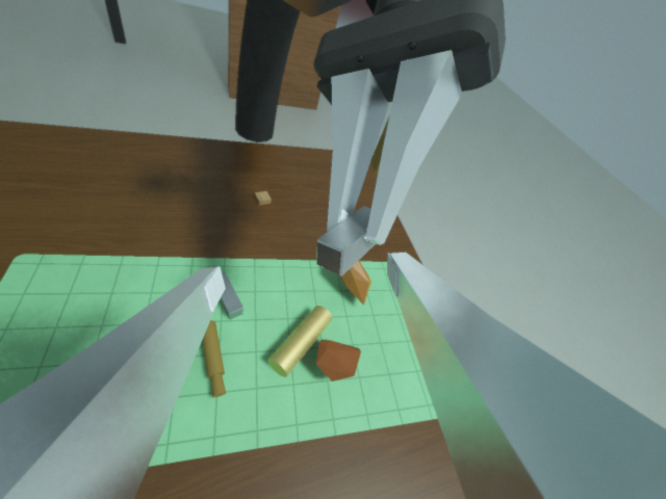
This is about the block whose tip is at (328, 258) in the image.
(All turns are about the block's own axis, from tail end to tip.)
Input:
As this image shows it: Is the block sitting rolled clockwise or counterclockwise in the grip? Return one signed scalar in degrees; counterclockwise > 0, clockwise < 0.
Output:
-15
